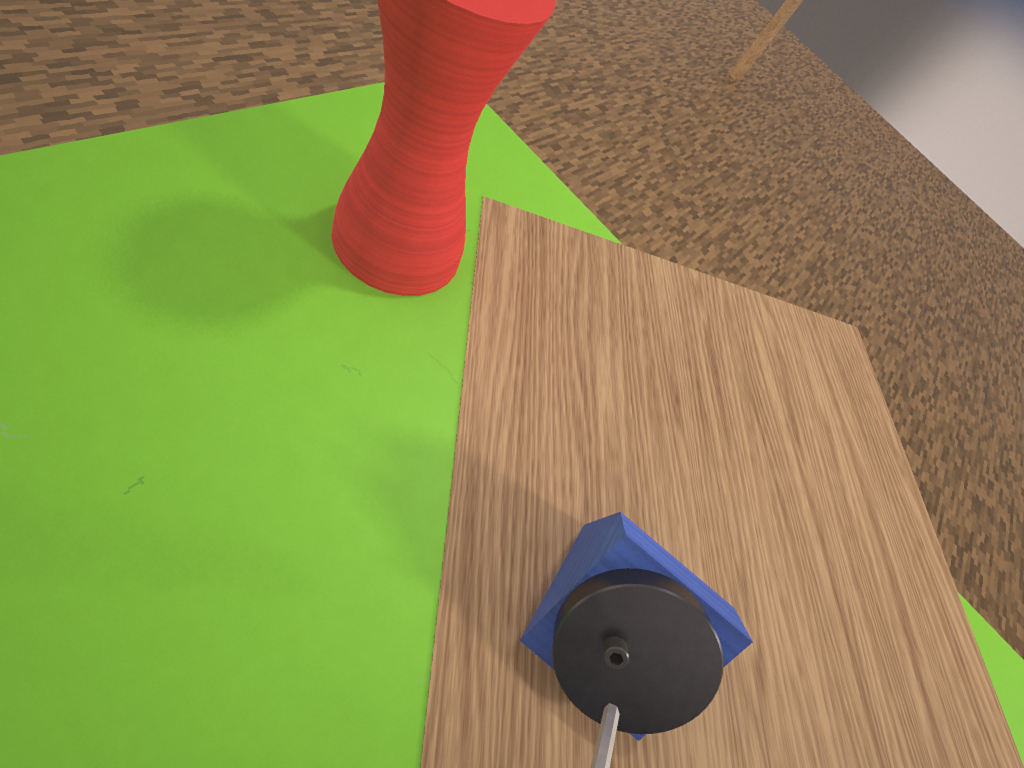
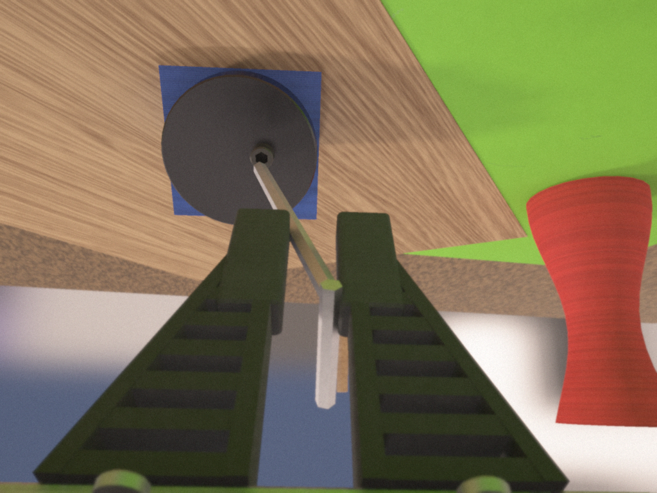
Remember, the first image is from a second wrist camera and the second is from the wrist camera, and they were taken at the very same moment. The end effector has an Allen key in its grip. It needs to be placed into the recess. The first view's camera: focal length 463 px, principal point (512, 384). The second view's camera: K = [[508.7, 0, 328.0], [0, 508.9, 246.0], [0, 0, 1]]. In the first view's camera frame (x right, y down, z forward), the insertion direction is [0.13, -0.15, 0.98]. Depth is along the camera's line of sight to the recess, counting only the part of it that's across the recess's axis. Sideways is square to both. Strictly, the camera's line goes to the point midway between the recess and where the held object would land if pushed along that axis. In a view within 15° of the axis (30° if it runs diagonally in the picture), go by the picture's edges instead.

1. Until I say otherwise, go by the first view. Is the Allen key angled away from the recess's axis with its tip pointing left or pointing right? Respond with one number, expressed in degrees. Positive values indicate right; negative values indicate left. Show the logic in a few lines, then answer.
Tip at (612, 710)
10 mm back along its center line: (606, 738)
If it were straight, that would be at (615, 747)
The difference has a component of 8.5 px left
At about 4.45 px/mm, that's 8.5 / 4.45 = 1.9 mm
Its back end leans asin(1.9 / 10) = 11° that way, so its tip points right
=> 11

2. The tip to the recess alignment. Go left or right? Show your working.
Tip at (612, 710), recess at (616, 659)
Gap along the axis ≈ 16.2 mm
Pushed straight in, it lands at (607, 661)
Its miss has a component of 9.4 px left
Scale that way ≈ 3.59 px/mm
Offset = 9.4 / 3.59 = 2.6 mm
=> Right

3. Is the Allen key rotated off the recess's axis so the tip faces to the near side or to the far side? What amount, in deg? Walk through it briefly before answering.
Tip at (612, 710)
10 mm back along its center line: (606, 738)
If it were straight, that would be at (615, 747)
The difference has a component of 7.8 px to the near side
At about 3.88 px/mm, that's 7.8 / 3.88 = 2.0 mm
Its back end leans asin(2.0 / 10) = 12° that way, so its tip points to the far side
=> 12° to the far side
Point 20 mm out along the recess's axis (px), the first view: (624, 720)
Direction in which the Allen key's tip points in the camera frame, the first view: [0.34, 0.03, 0.94]
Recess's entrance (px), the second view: (261, 158)
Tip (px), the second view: (259, 167)
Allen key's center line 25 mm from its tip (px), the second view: (278, 201)
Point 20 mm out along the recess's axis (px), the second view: (253, 180)
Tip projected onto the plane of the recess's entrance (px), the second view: (265, 150)

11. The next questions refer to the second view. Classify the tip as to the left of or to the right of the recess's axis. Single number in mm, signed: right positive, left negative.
0.3
